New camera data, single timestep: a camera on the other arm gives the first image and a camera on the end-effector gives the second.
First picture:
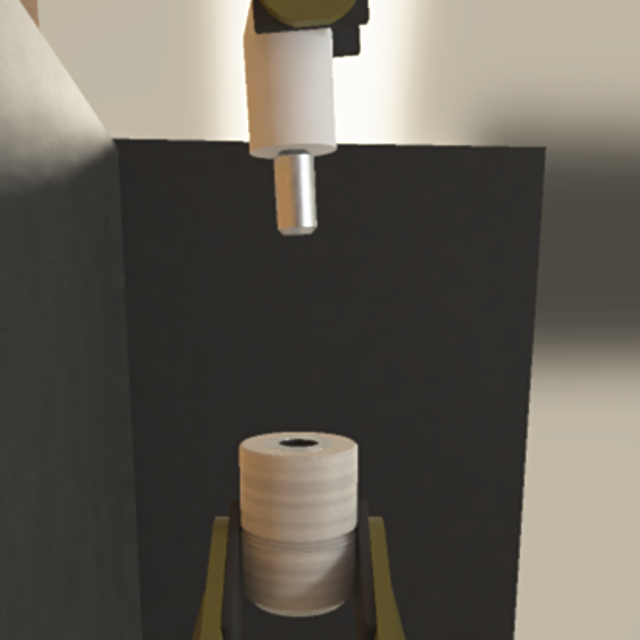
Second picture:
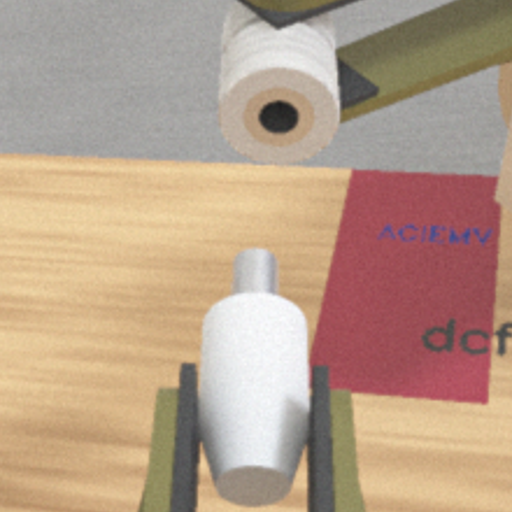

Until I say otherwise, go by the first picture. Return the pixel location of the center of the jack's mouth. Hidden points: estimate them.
(298, 443)
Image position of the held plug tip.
(297, 234)
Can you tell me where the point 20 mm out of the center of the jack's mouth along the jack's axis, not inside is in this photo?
(298, 303)
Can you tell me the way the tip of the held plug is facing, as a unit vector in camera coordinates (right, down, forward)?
[0.05, 0.97, 0.22]
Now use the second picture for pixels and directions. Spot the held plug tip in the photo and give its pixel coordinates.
(255, 259)
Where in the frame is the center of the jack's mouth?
(278, 117)
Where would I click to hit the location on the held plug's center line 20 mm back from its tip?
(254, 390)
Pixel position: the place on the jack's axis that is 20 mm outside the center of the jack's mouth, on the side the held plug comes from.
(279, 208)
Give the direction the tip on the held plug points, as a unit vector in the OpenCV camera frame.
[0.00, -0.72, 0.69]
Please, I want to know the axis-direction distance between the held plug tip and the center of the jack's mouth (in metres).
0.0295
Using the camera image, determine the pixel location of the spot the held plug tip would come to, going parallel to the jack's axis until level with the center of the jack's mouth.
(257, 117)
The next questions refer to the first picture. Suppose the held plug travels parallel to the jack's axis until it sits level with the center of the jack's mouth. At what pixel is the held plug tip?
(297, 439)
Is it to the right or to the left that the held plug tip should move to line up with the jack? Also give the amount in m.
0.0002 m right
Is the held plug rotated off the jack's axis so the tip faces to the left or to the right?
Right
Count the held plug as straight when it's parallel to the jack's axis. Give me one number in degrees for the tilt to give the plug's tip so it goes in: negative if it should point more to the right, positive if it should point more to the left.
+3.1°
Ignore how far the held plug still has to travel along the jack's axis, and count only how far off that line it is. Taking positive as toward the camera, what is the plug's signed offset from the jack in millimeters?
-3.0 mm
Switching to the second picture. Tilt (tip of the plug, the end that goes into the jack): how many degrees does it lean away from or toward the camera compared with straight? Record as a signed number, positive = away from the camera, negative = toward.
-3.1°
